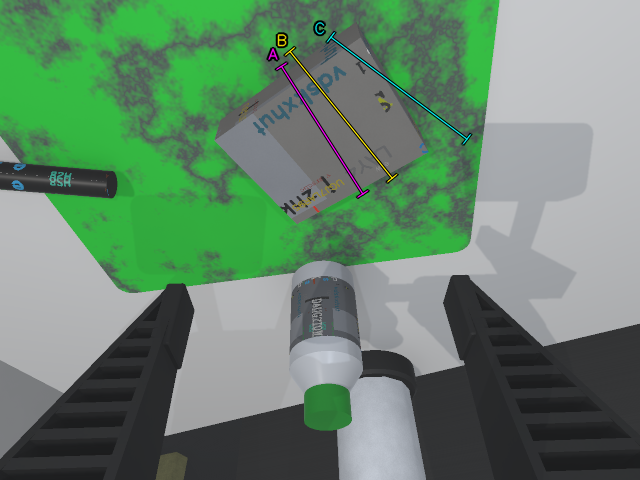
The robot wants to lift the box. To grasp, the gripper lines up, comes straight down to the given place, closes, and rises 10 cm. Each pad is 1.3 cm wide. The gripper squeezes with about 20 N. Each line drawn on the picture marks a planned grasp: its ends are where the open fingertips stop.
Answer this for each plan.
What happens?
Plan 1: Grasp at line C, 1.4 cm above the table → It slips out as the fingers close.
